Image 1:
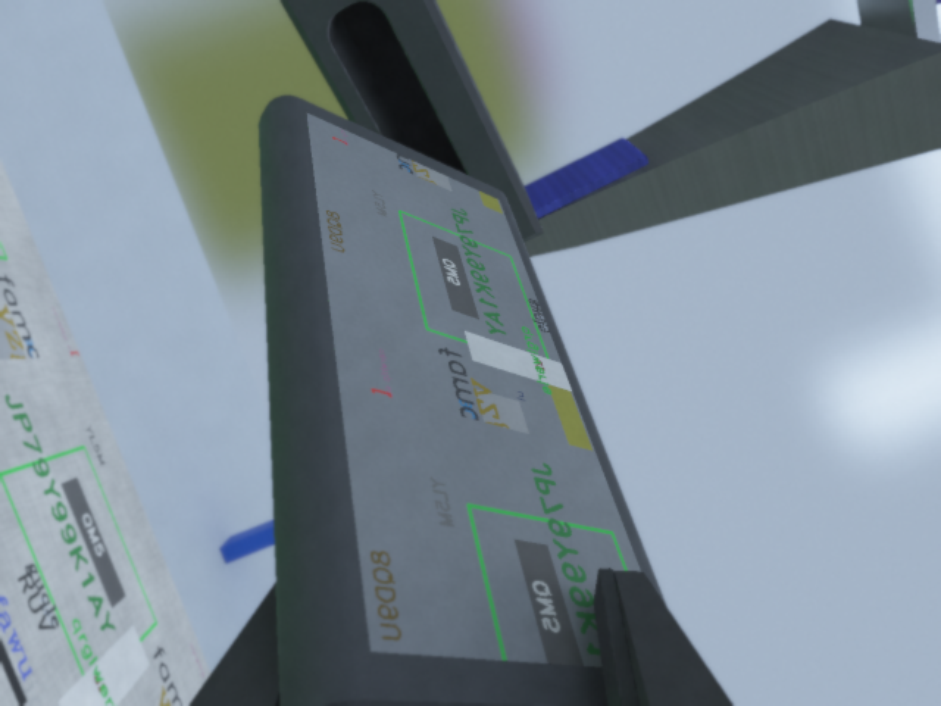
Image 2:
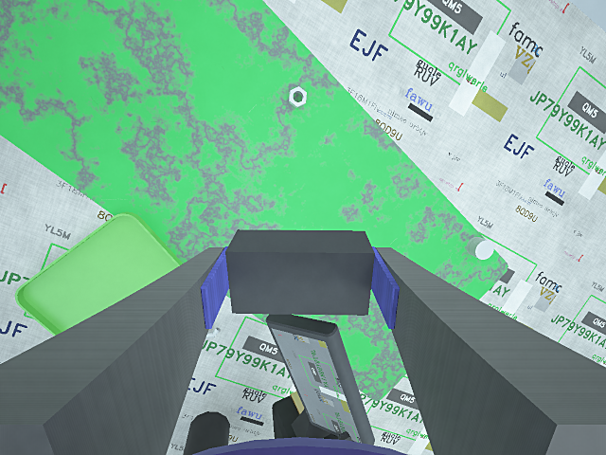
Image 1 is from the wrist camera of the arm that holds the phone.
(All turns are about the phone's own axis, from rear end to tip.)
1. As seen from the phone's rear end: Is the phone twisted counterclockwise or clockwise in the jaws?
Clockwise
